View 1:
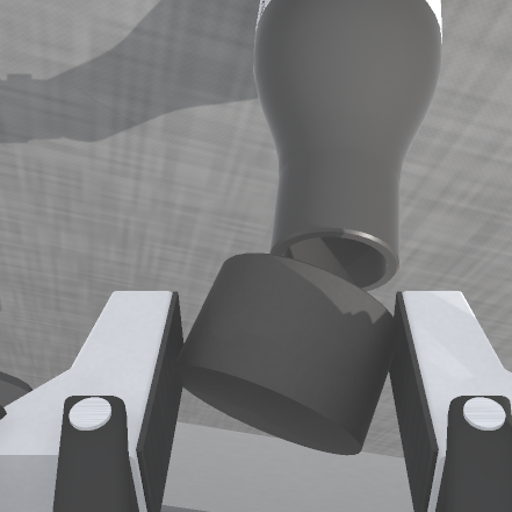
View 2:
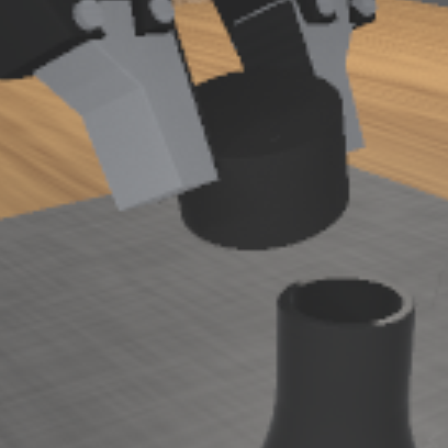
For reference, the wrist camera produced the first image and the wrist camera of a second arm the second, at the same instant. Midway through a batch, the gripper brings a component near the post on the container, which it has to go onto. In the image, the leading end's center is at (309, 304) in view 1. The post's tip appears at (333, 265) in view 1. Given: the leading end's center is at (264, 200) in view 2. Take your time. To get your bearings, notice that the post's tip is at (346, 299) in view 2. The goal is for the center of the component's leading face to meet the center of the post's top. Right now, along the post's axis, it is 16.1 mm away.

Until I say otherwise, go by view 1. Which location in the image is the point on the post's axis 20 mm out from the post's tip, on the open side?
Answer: (327, 365)

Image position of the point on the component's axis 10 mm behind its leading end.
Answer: (285, 361)

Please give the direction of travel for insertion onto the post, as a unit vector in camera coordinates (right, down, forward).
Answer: [0.09, -0.86, 0.50]

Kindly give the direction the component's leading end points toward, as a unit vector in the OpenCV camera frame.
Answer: [0.37, -0.84, 0.40]

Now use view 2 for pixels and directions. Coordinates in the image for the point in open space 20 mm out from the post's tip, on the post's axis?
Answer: (350, 190)

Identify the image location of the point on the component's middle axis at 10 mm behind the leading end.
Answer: (258, 151)

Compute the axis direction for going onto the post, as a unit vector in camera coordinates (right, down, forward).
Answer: [0.00, 0.90, 0.43]

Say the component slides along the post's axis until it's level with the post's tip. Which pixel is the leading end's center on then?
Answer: (264, 284)

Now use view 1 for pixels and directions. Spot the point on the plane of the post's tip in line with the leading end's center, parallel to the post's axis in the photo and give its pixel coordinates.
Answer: (316, 218)

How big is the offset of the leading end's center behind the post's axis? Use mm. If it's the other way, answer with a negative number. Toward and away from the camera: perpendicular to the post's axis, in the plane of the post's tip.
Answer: -15.3

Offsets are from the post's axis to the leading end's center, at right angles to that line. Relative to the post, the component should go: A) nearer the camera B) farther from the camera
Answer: B

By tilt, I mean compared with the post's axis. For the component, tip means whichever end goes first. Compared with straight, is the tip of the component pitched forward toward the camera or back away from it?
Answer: The tip is pitched forward toward the camera.

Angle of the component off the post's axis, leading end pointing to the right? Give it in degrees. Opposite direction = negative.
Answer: 16.8

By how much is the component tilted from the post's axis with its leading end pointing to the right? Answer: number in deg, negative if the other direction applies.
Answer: 16.8

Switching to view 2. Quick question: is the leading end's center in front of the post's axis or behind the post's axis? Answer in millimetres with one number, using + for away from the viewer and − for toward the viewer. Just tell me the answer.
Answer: 5.7

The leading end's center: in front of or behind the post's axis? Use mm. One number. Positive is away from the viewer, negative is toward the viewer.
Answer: 5.7

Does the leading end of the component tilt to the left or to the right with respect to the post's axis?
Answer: Right

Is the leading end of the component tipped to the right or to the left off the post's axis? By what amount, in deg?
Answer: 6.0° right
